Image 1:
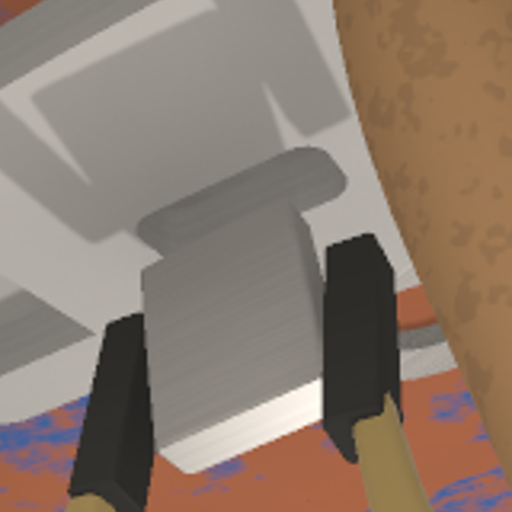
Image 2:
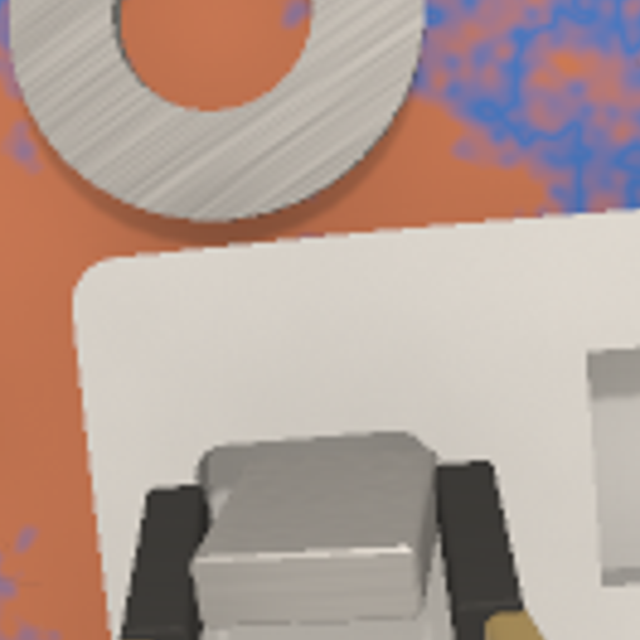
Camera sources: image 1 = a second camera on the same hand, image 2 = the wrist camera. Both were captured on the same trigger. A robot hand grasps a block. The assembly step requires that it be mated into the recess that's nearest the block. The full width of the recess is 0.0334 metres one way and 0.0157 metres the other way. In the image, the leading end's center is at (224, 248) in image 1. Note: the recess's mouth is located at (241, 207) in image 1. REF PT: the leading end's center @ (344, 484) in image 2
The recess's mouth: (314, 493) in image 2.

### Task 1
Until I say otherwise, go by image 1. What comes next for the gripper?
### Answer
Tilt the block's tail end 12° away from the camera, pivoting on its leading end. Move the block 4 mm right and 3 mm towards the camera. Then slide it straight in.
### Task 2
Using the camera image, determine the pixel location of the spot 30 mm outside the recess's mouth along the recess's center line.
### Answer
(273, 377)
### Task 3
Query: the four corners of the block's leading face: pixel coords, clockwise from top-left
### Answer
(140, 269), (284, 196), (308, 228), (168, 297)
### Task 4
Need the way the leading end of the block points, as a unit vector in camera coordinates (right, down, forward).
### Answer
[-0.14, -0.78, 0.61]
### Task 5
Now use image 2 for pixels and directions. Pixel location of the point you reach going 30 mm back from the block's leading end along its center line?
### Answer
(310, 574)
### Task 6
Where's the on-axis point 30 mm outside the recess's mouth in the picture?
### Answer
(289, 535)
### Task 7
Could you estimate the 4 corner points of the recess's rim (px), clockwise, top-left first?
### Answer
(191, 447), (427, 428), (437, 538), (203, 555)
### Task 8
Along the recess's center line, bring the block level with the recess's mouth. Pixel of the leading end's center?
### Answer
(346, 479)
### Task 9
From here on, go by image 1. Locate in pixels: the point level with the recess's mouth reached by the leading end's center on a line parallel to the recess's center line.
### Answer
(219, 223)
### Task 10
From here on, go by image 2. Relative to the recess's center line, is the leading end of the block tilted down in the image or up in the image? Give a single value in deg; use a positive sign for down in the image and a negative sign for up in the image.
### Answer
-11
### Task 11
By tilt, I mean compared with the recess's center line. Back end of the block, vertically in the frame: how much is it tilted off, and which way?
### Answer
11°, down
